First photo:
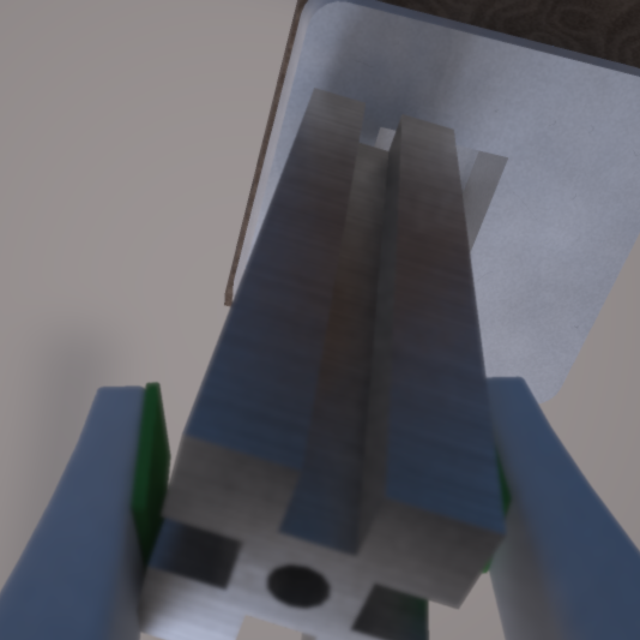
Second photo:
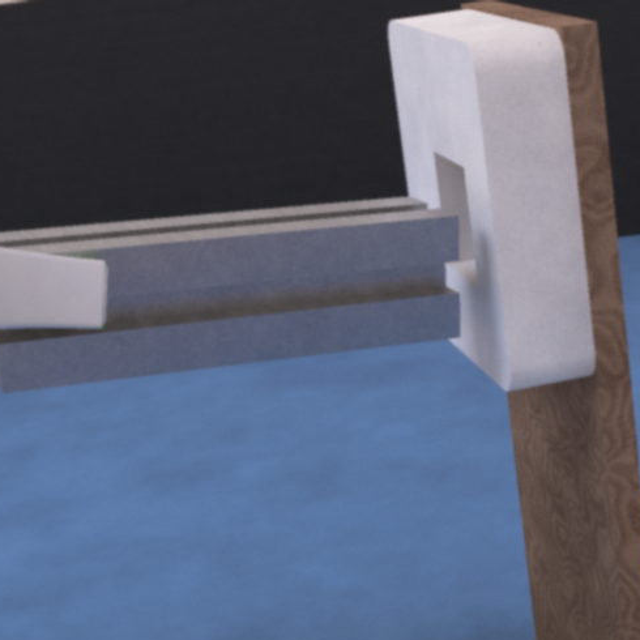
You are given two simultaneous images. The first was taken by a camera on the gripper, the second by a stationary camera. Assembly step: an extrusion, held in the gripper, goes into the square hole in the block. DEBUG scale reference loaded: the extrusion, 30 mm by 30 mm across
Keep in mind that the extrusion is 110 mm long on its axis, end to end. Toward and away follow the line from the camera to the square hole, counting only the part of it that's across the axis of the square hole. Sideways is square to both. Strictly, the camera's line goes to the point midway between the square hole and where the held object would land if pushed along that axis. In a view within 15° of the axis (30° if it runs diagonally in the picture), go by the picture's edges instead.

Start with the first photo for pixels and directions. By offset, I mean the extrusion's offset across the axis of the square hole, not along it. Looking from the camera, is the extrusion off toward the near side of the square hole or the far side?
Near side
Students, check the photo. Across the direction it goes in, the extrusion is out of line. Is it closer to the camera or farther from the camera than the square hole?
Closer
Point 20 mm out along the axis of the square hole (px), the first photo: [440, 237]
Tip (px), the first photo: [361, 174]
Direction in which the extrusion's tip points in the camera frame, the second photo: [0.91, -0.12, 0.40]
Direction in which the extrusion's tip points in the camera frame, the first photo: [0.18, -0.52, 0.84]
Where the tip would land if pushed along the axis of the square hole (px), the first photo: [355, 158]
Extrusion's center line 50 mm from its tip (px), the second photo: [241, 285]
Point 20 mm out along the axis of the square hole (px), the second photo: [380, 230]
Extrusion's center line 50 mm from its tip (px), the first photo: [343, 288]
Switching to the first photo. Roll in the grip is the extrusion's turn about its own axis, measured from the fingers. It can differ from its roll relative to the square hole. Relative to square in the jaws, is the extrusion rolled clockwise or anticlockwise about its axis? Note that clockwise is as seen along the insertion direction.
Clockwise
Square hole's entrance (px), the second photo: [455, 217]
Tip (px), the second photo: [435, 265]
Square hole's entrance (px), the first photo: [422, 204]
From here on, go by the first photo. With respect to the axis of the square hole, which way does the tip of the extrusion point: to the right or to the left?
Right
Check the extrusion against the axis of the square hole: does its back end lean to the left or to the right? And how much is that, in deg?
Left, 11°
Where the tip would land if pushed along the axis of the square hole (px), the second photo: [478, 258]
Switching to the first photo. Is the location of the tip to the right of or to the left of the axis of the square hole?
Left
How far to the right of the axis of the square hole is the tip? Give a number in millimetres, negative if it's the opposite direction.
-9
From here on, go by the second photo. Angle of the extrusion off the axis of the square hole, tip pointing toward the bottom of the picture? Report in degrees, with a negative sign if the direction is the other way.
4
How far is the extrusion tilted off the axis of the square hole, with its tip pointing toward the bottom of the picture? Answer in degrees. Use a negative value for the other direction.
4
